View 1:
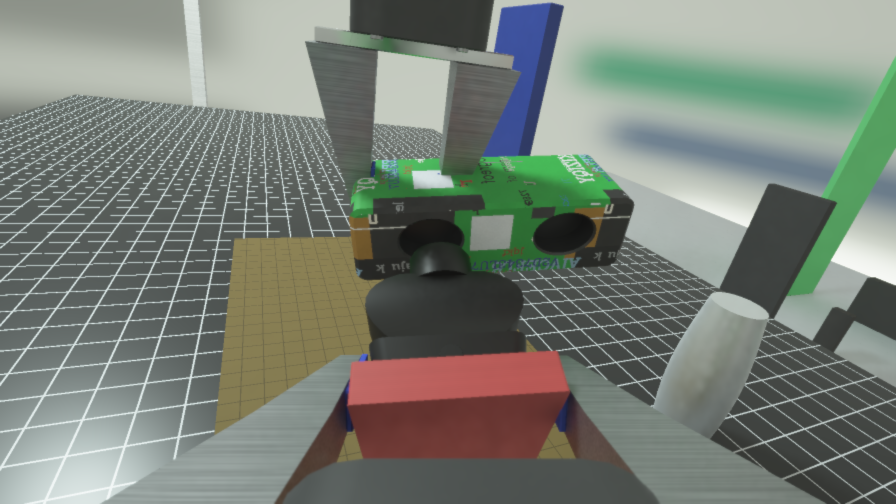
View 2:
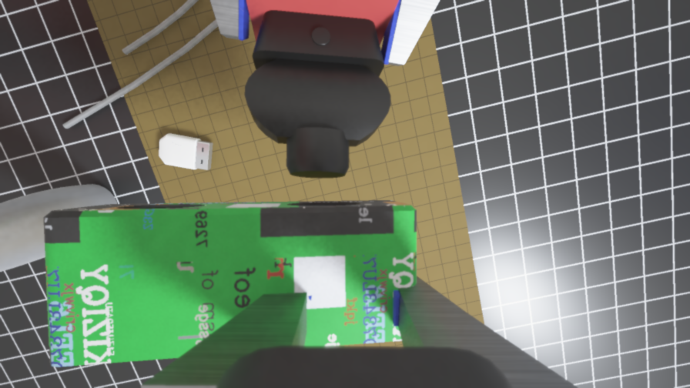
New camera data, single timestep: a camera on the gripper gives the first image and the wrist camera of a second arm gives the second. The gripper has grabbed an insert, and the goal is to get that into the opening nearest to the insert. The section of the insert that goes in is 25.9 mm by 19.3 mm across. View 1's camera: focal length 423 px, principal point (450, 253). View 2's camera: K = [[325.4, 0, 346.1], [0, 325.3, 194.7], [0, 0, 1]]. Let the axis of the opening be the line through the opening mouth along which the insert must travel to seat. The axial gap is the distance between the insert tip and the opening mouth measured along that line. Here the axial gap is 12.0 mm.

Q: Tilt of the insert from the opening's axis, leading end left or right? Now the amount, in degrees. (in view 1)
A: 3° right

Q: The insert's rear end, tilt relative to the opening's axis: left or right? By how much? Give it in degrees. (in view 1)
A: 3° left

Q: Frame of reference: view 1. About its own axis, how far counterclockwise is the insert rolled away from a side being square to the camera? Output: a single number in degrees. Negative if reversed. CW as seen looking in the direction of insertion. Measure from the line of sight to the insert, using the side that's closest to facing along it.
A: -5

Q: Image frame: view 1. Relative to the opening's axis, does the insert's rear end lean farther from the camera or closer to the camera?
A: Farther

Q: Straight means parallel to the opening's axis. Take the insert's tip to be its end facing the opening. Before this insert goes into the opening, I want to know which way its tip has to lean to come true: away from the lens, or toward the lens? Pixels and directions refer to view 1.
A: Away from the lens

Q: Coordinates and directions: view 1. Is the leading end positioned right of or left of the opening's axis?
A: Right

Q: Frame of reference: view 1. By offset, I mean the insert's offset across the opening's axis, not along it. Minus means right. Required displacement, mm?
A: 2.5 mm

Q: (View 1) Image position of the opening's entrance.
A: (431, 241)

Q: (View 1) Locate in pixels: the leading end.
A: (439, 256)

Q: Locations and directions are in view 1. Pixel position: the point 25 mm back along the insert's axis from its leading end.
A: (443, 302)

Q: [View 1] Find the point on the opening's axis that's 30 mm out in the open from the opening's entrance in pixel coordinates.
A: (437, 284)

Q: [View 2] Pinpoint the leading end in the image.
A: (317, 174)

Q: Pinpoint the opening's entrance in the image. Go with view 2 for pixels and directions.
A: (324, 203)

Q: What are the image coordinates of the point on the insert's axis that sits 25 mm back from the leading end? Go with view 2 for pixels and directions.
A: (318, 116)

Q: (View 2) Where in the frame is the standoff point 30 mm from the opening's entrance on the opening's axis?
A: (323, 131)

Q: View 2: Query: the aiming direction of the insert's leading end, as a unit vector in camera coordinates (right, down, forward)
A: [0.00, 0.99, -0.12]

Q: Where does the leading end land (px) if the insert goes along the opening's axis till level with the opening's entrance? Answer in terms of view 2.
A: (318, 203)

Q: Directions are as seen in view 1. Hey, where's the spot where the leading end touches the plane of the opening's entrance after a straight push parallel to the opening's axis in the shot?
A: (436, 240)
